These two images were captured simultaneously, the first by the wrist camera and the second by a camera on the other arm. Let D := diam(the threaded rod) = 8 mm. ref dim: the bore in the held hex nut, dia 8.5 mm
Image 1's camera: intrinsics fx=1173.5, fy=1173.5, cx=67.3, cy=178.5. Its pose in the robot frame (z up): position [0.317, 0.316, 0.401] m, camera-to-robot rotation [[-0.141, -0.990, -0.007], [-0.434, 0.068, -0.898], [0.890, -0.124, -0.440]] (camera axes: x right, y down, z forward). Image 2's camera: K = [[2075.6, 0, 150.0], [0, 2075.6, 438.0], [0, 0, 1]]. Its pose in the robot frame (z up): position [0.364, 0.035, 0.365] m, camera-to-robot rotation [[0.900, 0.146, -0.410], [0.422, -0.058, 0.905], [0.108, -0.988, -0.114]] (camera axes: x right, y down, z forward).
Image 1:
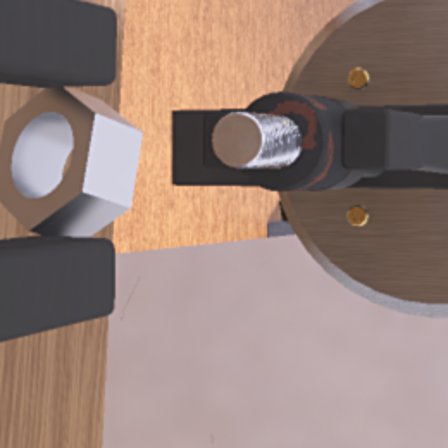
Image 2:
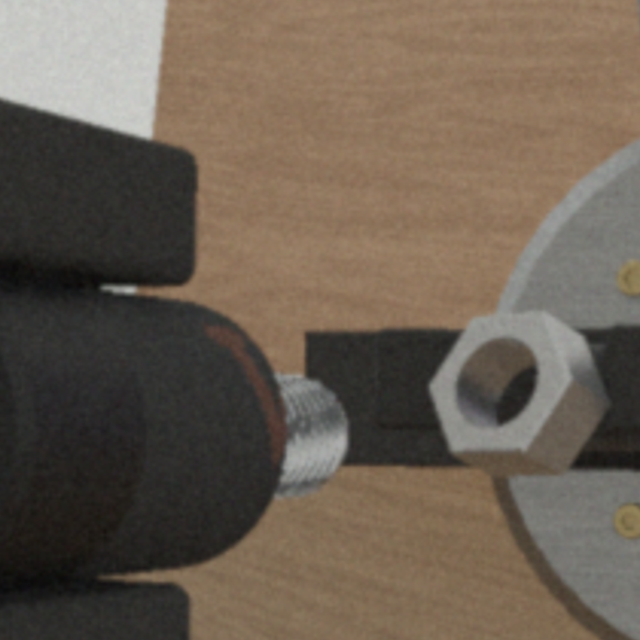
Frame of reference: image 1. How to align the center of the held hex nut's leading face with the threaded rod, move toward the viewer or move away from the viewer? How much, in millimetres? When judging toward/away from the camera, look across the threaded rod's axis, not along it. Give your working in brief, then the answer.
Image 1: leading end at [91, 172], threaded rod at [237, 139]
Image 2: leading end at [496, 382], threaded rod at [293, 435]
Let g be the gap along the axis, d the offset away from image 1's camera, and s the offset downward in image 1
s ≈ 4.1 mm
In image 1 it looks 14.0 mm out along the axis: 0.36 g + 0.93 d - 0.03 s = 14.0
In image 2 it looks 17.5 mm out along the axis: 0.41 g + 0.01 d - 0.91 s = 17.5
Solving: g = 51.9 mm, d = -4.9 mm
So: Away, 4.9 mm

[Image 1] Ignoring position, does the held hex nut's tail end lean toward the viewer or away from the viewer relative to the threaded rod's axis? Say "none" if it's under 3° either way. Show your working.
Leading end at [91, 172]
10 mm back along its center line: [16, 145]
If it were straight, that would be at [39, 173]
The difference has a component of 28.0 px away from the viewer
At about 9.31 px/mm, that's 28.0 / 9.31 = 3.0 mm
Its tail end leans asin(3.0 / 10) = 17° that way, so its leading end points toward the viewer
So: Away

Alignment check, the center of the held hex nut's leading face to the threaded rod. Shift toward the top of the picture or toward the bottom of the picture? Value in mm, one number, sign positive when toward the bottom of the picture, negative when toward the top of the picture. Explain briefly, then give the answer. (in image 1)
Leading end at [91, 172], threaded rod at [237, 139]
Gap along the axis ≈ 52.0 mm
Pushed straight on, it lands at [270, 169]
Its miss has a component of 29.5 px toward the bottom of the picture
Scale that way ≈ 7.24 px/mm
Offset = 29.5 / 7.24 = 4.1 mm
So: -4.1

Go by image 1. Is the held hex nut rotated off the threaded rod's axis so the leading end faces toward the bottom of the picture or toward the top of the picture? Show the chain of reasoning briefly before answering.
Leading end at [91, 172]
10 mm back along its center line: [16, 145]
If it were straight, that would be at [39, 173]
The difference has a component of 27.1 px toward the top of the picture
At about 10.88 px/mm, that's 27.1 / 10.88 = 2.5 mm
Its tail end leans asin(2.5 / 10) = 14° that way, so its leading end points toward the bottom of the picture
So: Down
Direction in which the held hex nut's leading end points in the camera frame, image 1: [0.71, 0.25, 0.66]
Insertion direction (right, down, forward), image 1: [0.49, -0.01, 0.87]
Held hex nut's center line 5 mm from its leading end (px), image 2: [526, 400]
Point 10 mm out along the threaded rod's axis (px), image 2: [353, 436]
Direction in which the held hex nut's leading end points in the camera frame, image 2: [-0.65, -0.30, -0.69]
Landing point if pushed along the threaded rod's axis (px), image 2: [235, 360]

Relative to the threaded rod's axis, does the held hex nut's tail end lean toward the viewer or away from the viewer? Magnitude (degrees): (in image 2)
Toward, 16°

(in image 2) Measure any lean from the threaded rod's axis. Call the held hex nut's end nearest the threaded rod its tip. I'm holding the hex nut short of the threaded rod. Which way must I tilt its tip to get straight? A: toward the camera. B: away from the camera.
A
